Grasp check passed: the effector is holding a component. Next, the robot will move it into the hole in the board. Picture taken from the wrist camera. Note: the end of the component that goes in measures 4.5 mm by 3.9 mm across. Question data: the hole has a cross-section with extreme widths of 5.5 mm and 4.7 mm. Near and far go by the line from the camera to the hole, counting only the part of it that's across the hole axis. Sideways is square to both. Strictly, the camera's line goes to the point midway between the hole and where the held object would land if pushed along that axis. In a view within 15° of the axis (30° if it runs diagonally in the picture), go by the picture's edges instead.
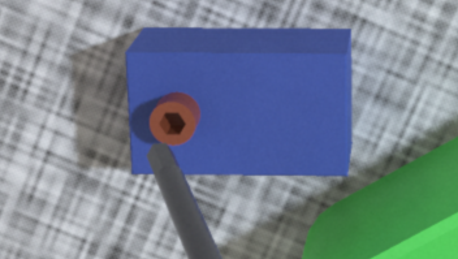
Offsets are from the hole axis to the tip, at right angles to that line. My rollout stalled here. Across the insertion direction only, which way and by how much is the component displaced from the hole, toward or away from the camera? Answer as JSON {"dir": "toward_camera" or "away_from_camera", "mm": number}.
{"dir": "toward_camera", "mm": 11.3}
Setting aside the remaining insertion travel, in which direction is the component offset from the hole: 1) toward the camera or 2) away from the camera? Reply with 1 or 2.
1
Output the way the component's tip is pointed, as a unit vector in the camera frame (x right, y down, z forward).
[-0.32, -0.31, 0.89]
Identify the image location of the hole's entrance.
[172, 123]
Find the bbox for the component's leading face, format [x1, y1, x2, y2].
[146, 142, 172, 164]
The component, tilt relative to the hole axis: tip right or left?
left
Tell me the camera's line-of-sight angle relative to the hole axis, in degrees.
22
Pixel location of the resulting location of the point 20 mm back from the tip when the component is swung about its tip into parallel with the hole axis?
[135, 199]
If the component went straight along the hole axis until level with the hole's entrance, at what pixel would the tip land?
[199, 77]
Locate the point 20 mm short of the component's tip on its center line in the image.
[181, 204]
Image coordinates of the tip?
[159, 153]
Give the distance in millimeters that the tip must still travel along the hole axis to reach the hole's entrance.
42.6 mm
